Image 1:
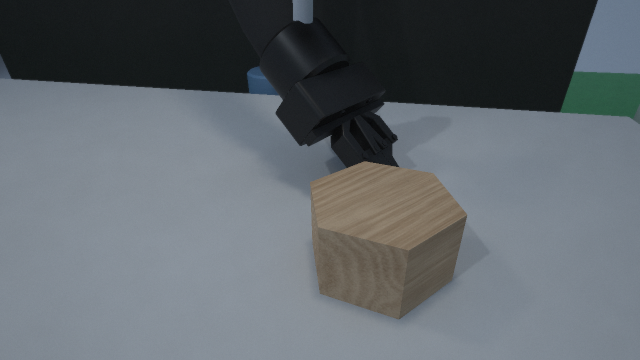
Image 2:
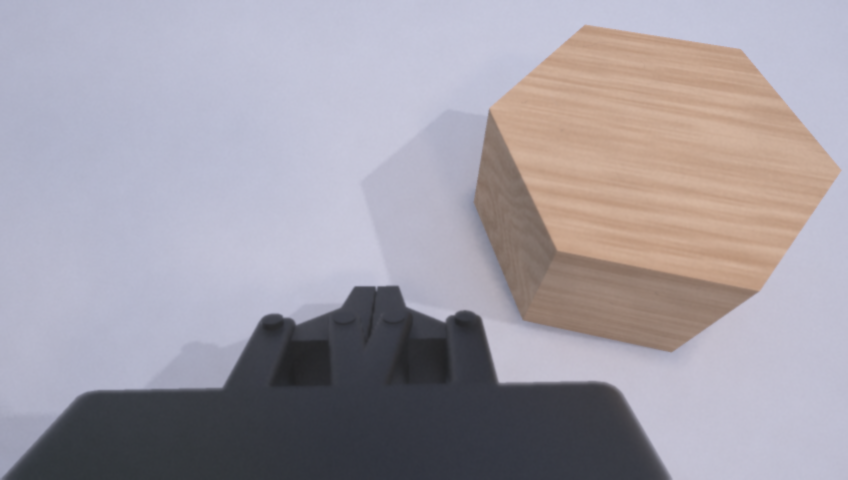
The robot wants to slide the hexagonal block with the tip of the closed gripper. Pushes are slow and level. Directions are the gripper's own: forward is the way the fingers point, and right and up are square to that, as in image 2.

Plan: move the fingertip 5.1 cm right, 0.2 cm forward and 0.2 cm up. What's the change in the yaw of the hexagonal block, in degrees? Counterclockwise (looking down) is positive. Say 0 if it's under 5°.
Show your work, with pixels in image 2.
The push goes from (377, 308) to (578, 296).
In image 2, it goes mostly right.
The center of mass is at (628, 188). Projected to the push's height, it's at (619, 202).
The push's line passes below the center of mass.
Pushing right, below the center of mass, turns it counterclockwise.
Answer: 20

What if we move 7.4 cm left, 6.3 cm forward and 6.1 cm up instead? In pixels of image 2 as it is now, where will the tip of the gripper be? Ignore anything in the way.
(152, 50)

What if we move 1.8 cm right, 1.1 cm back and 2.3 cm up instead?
(454, 239)
